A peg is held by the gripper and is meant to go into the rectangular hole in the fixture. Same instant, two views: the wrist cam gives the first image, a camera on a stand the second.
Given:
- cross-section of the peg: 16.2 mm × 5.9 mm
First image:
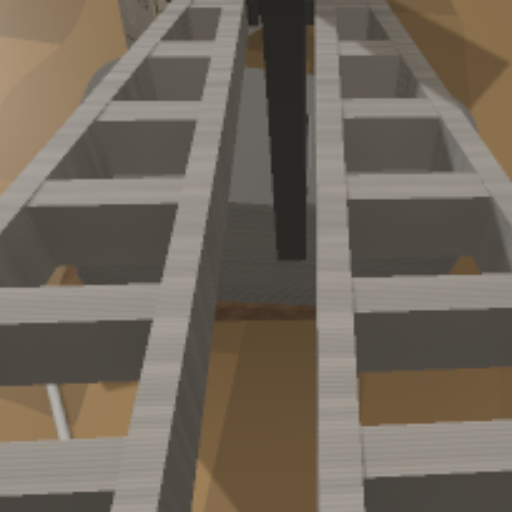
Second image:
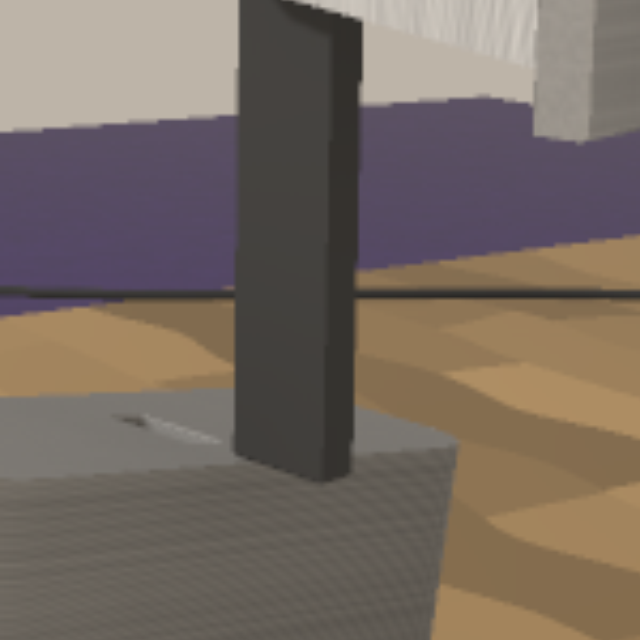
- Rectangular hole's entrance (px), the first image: (296, 138)
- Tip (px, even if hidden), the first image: (292, 225)
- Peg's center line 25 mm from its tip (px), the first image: (290, 152)
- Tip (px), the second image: (291, 466)
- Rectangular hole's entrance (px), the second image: (167, 429)
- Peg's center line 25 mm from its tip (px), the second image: (295, 286)
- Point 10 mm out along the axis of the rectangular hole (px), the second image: (176, 361)
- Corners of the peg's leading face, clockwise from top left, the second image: (238, 456), (263, 448), (346, 476), (322, 484)
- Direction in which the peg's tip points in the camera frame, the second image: [0.01, 0.98, 0.20]
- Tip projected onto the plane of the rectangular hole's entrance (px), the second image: (291, 470)
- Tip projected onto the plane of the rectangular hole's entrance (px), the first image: (292, 227)
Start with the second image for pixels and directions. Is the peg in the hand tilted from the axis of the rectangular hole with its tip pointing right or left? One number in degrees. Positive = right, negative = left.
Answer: 6.5
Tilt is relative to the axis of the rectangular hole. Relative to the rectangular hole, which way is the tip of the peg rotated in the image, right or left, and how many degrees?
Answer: Right, 6.5 degrees
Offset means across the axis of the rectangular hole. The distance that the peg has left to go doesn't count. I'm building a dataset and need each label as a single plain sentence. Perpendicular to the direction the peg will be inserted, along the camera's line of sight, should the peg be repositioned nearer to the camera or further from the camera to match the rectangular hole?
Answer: It should be repositioned further from the camera.
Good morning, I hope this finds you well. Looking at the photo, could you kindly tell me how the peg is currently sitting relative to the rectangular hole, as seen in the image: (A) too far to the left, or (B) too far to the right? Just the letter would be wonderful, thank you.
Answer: B
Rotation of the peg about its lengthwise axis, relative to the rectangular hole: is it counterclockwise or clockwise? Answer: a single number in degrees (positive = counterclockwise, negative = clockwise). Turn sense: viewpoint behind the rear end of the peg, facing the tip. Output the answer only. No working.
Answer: 0.0
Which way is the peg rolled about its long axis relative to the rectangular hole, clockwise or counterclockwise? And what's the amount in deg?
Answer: 0.0 degrees
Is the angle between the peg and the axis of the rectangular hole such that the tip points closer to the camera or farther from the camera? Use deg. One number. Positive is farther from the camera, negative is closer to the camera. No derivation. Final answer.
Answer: 7.4
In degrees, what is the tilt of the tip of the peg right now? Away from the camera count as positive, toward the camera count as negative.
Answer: +7.4°
